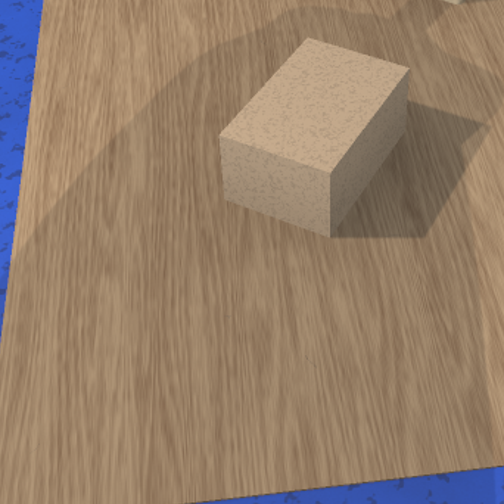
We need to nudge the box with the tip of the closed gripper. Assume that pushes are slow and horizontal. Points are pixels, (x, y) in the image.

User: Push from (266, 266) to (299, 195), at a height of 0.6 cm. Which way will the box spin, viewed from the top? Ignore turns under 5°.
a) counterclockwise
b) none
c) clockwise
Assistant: b
